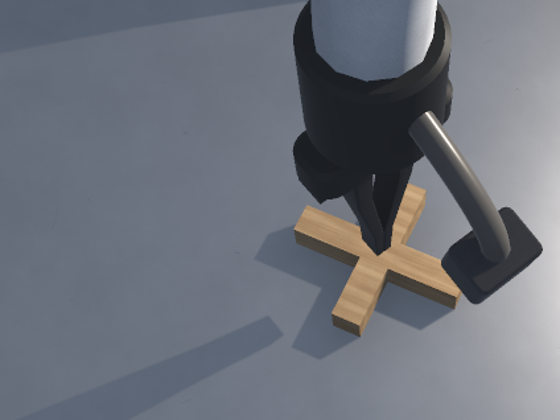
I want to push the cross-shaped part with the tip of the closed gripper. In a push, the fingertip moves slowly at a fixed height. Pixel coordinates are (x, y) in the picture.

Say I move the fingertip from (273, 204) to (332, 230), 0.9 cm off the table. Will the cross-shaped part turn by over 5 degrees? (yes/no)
no
